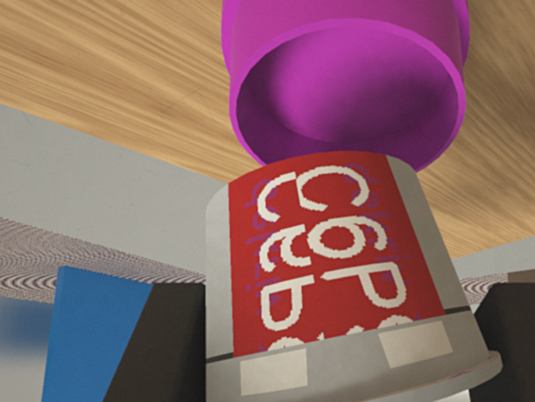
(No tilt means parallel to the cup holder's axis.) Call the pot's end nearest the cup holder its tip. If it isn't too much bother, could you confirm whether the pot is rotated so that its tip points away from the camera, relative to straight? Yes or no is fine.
No
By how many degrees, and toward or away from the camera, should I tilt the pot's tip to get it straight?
5 degrees, away from the camera.
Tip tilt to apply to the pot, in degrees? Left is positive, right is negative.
-10°
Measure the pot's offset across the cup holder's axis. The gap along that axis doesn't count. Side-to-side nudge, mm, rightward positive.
7.0 mm
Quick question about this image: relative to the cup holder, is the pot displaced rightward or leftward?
It's displaced leftward.
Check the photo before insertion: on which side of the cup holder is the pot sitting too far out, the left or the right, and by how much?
The left, 7.0 mm
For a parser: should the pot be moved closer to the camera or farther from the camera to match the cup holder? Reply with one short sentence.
It should be moved farther from the camera.
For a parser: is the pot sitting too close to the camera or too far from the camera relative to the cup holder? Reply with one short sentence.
It is too close to the camera.
